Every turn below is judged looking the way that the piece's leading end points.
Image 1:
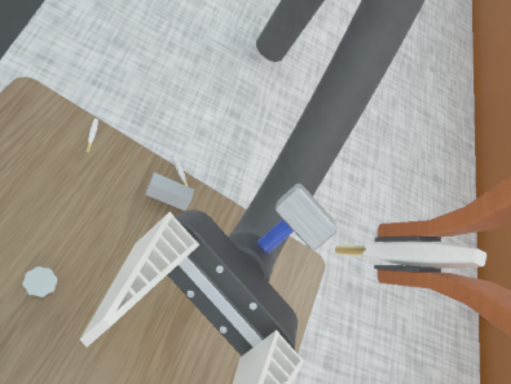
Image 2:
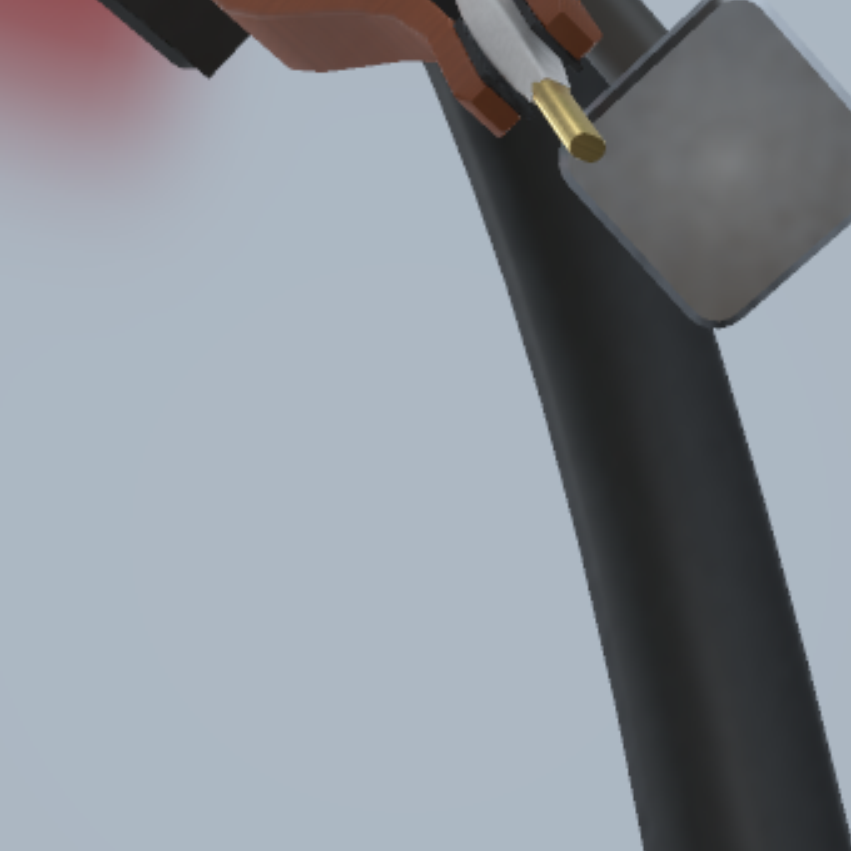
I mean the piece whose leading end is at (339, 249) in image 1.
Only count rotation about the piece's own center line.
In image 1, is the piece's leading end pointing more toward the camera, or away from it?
away

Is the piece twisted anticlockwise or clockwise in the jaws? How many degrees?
clockwise, 16.9°
